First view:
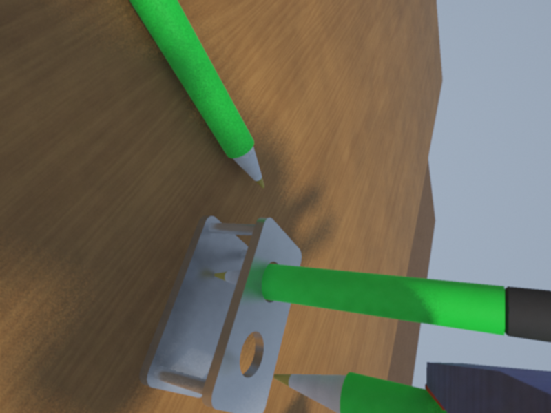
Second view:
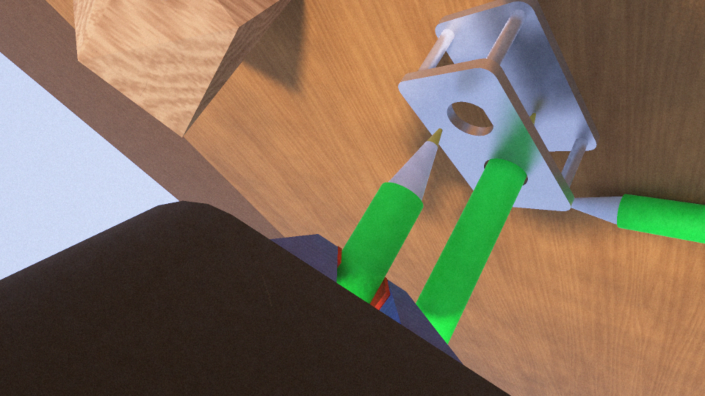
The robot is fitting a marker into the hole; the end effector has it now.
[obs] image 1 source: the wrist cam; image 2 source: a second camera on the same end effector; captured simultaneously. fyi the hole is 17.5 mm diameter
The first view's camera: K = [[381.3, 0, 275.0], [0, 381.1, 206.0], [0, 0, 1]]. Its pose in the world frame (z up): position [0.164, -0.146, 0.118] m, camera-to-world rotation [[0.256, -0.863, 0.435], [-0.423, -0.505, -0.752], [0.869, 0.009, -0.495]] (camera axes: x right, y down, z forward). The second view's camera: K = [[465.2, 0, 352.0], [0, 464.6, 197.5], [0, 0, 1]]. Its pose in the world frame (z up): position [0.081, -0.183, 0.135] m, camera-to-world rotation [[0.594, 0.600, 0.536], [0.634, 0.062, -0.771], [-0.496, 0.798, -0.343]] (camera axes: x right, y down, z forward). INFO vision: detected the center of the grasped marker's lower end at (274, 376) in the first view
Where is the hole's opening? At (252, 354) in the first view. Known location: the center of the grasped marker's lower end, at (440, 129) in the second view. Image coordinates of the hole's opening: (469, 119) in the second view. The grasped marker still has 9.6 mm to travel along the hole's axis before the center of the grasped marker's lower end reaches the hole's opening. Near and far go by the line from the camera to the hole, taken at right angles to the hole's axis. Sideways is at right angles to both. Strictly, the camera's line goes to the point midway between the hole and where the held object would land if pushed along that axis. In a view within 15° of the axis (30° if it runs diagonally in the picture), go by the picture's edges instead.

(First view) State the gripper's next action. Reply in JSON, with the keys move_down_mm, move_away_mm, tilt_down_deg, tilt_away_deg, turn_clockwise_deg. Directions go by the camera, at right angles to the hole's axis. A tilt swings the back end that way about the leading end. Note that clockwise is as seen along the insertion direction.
{"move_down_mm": -5.8, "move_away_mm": -4.1, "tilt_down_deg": 0, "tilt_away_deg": 0, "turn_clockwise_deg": 0}
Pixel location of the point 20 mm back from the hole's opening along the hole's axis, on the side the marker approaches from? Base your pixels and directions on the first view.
(297, 364)
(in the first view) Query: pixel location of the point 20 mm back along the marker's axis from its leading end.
(322, 388)
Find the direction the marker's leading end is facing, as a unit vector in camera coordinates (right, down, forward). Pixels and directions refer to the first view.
[-0.87, -0.01, 0.49]
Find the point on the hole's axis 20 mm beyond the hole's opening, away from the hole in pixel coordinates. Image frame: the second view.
(445, 162)
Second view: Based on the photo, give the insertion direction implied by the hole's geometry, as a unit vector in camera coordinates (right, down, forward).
[0.50, -0.80, 0.34]
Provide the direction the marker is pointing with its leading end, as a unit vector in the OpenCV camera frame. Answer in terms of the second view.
[0.50, -0.80, 0.34]
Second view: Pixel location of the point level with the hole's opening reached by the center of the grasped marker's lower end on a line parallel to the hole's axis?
(452, 109)
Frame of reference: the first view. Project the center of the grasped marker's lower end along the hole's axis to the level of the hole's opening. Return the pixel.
(253, 370)
